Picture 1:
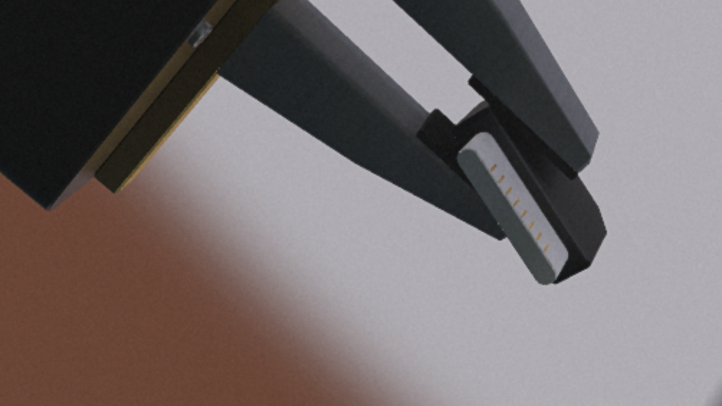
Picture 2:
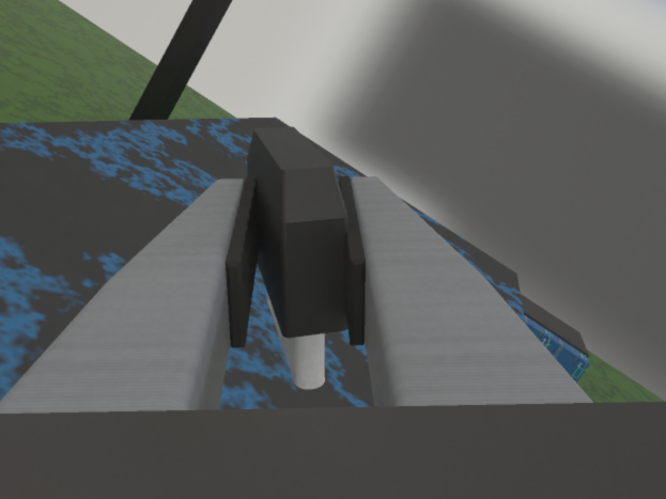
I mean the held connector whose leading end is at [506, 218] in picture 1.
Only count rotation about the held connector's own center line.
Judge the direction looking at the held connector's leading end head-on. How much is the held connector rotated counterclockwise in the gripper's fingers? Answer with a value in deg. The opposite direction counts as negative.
-12.4

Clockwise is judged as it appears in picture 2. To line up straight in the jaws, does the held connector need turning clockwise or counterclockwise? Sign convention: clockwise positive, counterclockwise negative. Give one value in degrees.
12.4

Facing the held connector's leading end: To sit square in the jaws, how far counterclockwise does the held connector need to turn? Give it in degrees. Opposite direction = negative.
12.4

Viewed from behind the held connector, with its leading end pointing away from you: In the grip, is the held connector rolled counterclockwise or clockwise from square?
Counterclockwise
